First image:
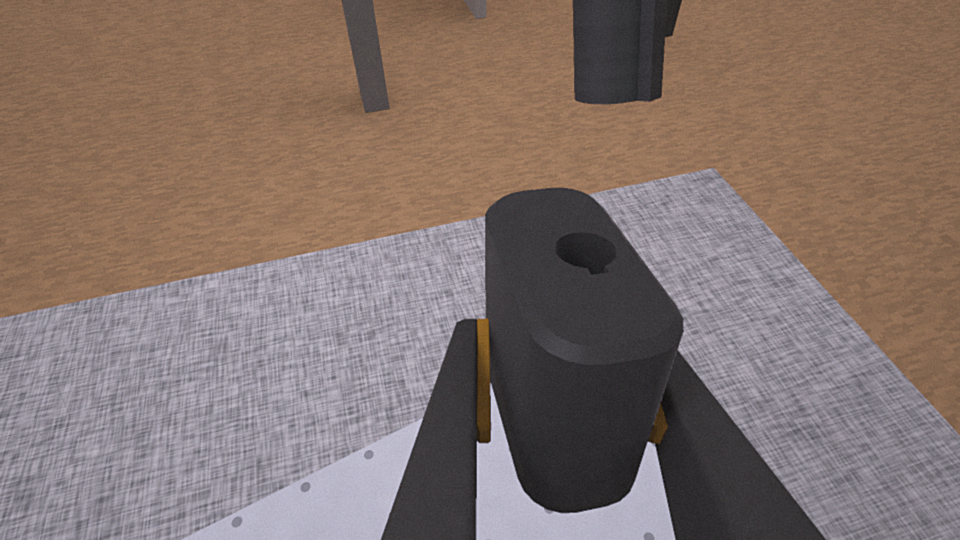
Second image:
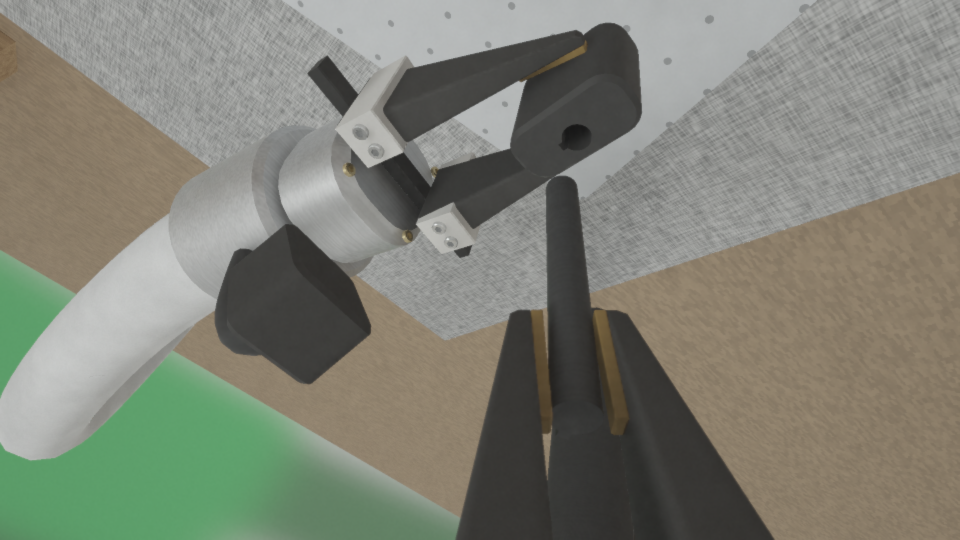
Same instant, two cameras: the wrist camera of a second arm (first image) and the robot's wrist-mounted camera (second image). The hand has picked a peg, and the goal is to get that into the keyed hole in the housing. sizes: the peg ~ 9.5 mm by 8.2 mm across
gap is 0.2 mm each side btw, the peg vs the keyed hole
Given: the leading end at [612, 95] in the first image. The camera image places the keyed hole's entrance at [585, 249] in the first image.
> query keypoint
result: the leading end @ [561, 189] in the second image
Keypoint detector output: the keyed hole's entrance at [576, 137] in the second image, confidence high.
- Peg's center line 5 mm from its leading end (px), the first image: [612, 47]
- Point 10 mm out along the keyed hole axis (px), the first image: [594, 187]
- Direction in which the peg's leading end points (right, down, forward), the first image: [0.11, 0.87, 0.48]
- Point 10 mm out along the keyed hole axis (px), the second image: [574, 157]
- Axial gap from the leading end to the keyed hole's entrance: 23 mm
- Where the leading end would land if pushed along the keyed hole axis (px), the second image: [567, 140]
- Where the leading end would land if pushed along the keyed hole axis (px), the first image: [587, 261]
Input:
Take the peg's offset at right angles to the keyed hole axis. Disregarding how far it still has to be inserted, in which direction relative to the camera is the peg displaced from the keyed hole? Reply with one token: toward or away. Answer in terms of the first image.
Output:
toward
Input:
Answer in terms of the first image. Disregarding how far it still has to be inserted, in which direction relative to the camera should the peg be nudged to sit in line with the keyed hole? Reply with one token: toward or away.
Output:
away
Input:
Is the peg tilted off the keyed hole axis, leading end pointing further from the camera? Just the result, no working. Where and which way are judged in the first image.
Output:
No
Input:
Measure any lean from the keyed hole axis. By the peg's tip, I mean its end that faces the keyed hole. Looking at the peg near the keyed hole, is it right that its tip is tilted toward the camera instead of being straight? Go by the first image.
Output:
Yes
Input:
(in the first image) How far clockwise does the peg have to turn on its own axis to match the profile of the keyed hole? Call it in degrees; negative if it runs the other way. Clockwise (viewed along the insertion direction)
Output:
30.5
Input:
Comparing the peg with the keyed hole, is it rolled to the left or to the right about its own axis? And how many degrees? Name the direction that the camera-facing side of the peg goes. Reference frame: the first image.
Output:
Right, 30.5°
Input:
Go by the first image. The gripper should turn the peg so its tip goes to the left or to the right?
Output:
So the tip goes to the left.
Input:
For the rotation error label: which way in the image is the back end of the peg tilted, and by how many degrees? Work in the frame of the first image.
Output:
Left, 7.6°
